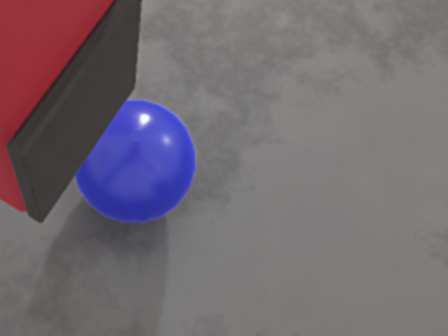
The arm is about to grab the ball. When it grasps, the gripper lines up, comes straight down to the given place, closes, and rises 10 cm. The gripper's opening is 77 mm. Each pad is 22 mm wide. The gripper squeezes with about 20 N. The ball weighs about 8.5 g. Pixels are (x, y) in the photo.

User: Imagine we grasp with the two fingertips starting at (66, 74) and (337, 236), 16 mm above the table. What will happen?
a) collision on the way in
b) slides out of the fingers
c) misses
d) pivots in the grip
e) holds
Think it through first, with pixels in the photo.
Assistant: Way in: clear.
The fingers overlap it by 14 mm from their tips.
Width at the pads: 29 mm
Once gripped, the pads press on it about 10° from head-on.
Weight: about 8.5 g
Center of mass: (133, 160), 7 mm horizontally from the middle of where it's gripped
The pads can hold that.
Answer: e
